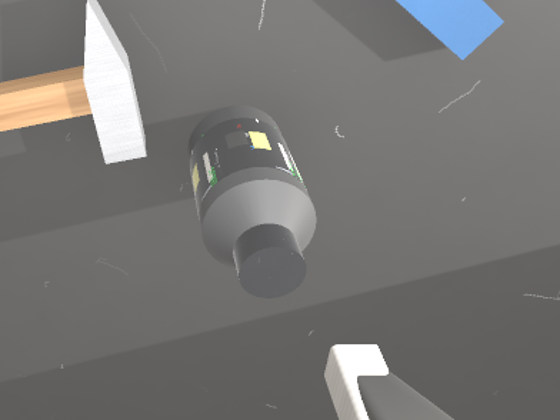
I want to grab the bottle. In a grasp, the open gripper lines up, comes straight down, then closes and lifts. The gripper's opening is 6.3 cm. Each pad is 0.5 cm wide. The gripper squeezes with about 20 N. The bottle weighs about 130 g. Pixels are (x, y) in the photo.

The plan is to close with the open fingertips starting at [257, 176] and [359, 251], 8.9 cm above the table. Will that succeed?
No.
